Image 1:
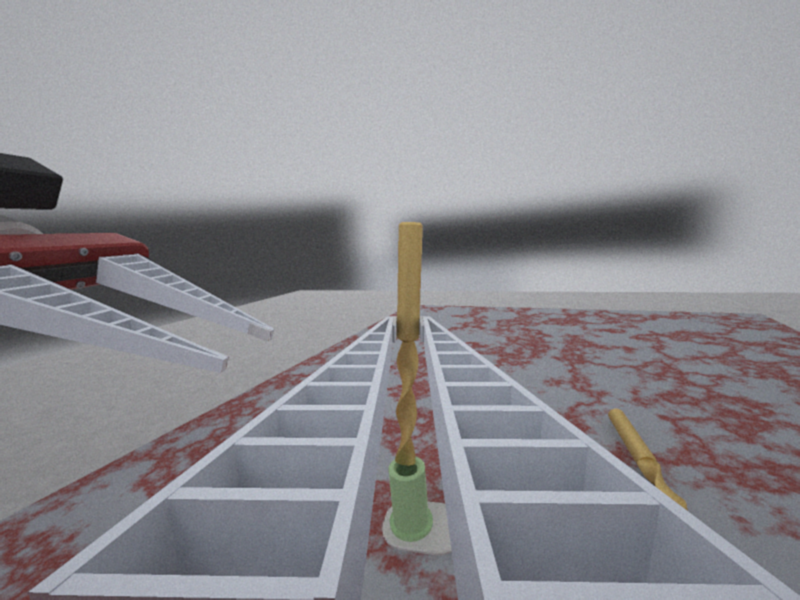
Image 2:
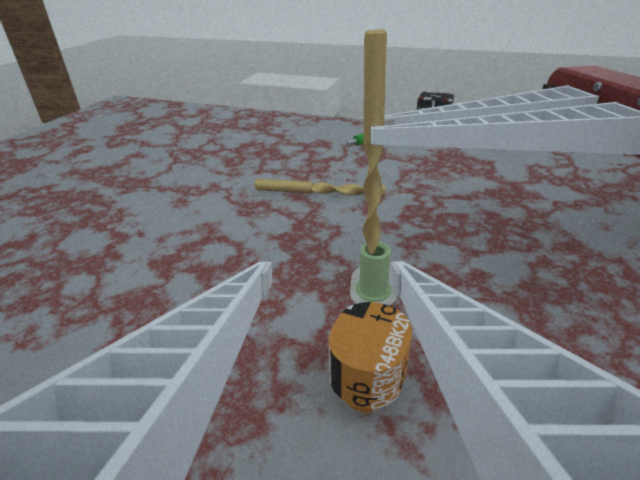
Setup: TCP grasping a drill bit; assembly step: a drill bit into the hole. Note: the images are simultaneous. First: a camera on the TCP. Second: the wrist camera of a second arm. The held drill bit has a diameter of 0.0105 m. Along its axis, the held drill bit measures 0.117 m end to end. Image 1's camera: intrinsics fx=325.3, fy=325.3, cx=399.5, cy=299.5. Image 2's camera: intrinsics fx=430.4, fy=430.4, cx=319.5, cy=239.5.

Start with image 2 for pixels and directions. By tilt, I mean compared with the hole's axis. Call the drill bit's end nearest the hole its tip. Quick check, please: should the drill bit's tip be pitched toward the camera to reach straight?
No
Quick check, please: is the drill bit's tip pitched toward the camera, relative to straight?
Yes
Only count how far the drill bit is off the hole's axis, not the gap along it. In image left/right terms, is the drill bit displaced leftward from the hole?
Yes
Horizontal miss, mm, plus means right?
-3 mm
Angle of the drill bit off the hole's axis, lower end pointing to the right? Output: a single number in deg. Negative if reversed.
+1
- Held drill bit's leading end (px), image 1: (405, 461)
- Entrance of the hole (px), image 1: (406, 466)
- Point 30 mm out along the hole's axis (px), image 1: (401, 411)
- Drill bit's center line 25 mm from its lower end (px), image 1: (406, 416)
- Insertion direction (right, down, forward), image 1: [0.08, 0.98, 0.19]
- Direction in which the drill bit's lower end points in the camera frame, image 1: [-0.02, 0.98, 0.19]
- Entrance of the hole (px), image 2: (375, 249)
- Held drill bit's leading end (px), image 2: (371, 249)
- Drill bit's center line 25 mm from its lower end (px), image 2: (372, 211)
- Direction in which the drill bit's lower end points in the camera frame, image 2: [0.04, 0.87, 0.49]
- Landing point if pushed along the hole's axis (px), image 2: (371, 250)
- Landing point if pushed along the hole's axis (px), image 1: (405, 463)
